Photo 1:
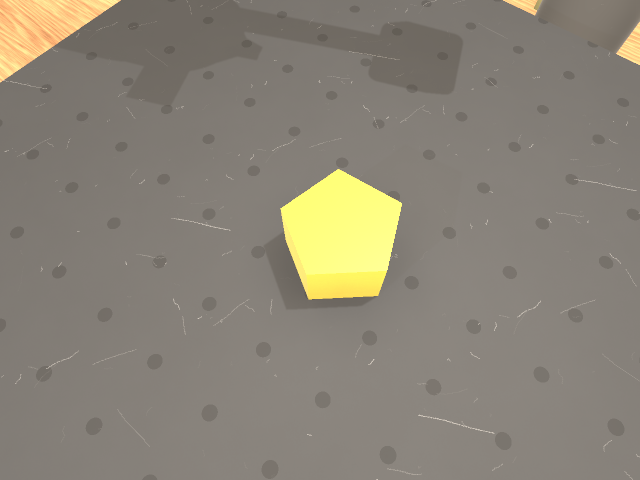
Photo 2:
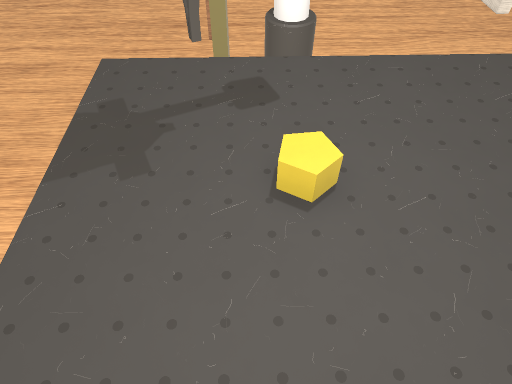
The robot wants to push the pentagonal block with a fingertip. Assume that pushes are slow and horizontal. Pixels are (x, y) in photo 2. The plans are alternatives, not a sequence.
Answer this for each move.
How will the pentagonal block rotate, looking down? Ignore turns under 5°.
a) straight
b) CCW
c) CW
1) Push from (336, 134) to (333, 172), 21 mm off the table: c
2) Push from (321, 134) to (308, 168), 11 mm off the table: c
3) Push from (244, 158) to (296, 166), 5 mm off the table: c
